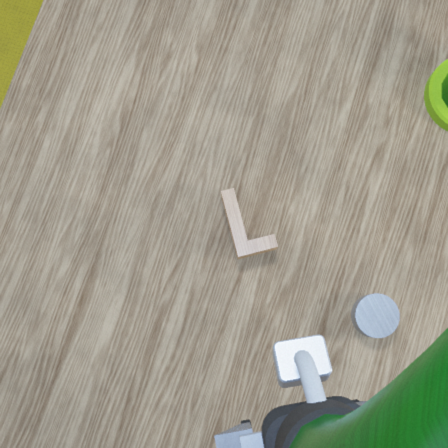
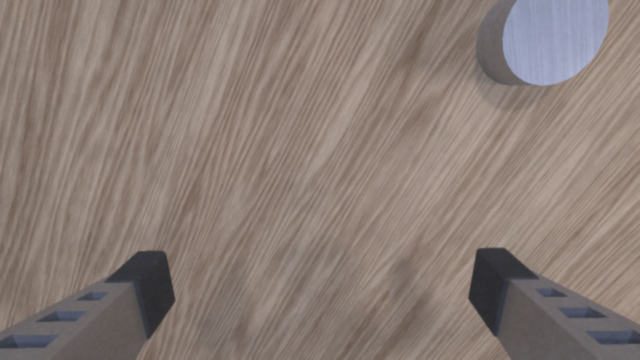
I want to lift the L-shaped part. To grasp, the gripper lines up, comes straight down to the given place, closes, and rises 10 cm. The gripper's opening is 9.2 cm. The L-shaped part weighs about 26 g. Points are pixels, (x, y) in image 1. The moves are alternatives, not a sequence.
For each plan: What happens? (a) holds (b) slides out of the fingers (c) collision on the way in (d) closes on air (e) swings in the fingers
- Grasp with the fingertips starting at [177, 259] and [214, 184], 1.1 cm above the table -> d
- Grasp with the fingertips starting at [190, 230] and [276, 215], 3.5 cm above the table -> d
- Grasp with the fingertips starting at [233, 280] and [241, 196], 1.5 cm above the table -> c
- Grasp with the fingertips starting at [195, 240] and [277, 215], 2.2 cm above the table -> a
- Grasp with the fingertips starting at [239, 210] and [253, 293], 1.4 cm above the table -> c
